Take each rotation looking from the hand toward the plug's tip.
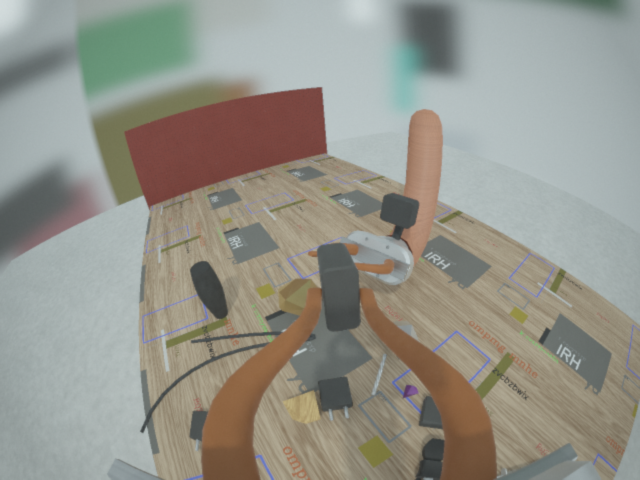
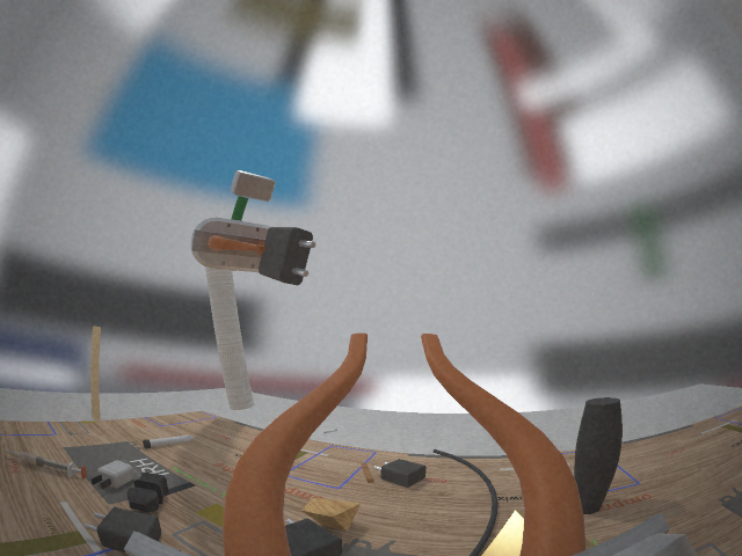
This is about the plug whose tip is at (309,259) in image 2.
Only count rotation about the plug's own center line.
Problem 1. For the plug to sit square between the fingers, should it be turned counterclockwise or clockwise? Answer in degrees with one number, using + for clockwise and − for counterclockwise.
7
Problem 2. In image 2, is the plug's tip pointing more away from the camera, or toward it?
Toward
